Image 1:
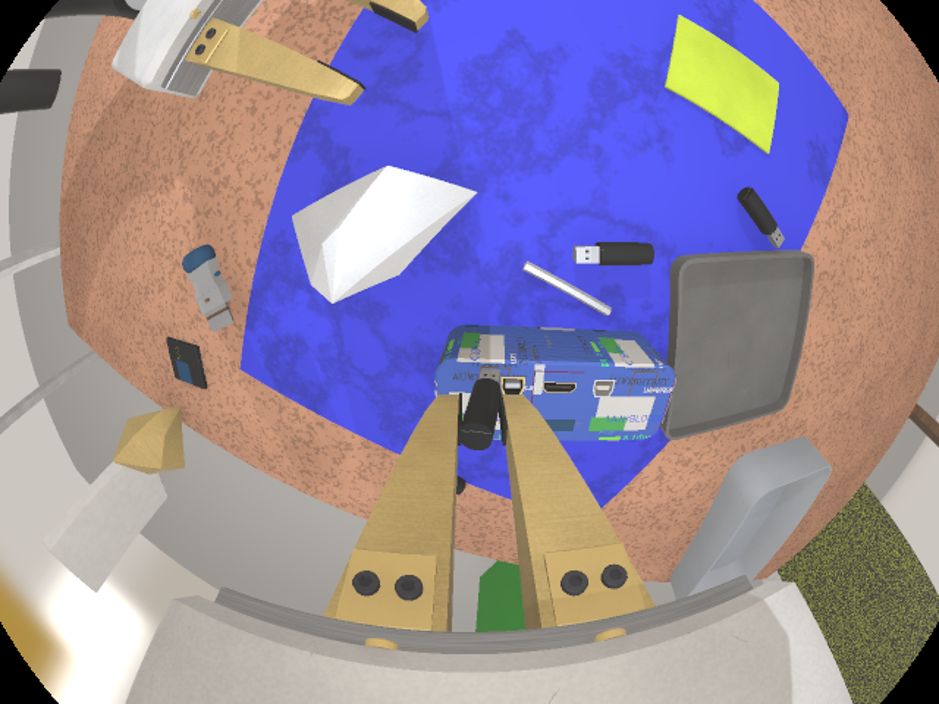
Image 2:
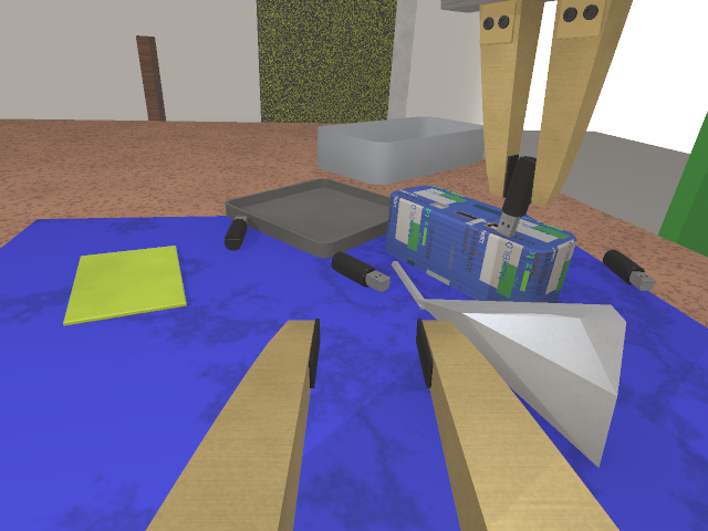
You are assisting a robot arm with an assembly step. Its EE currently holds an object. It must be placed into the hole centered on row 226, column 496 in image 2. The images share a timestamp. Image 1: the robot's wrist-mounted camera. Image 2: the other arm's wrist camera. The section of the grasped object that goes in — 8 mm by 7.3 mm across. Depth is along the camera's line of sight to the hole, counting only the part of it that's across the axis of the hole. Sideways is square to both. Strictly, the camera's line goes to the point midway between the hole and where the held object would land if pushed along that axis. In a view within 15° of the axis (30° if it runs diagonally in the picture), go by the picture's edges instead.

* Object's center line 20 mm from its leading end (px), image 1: (484, 402)
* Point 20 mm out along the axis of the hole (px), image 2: (504, 191)
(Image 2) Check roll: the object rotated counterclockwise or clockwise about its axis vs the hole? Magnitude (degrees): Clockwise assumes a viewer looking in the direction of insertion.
0°
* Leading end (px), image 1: (490, 375)
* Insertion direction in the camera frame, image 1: [0.08, -0.43, 0.90]
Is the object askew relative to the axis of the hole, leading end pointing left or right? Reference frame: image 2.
Left
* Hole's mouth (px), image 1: (512, 386)
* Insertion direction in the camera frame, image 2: [-0.06, 0.89, 0.45]
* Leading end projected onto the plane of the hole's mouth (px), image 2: (506, 234)
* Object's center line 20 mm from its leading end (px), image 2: (518, 198)
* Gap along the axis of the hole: 0.5 mm
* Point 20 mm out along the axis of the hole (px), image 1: (514, 413)
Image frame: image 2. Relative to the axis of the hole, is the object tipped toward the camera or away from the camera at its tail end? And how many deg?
2° toward
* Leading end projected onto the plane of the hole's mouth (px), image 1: (491, 375)
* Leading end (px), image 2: (506, 233)
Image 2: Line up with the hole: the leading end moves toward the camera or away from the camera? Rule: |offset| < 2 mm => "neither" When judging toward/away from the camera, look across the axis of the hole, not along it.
Away
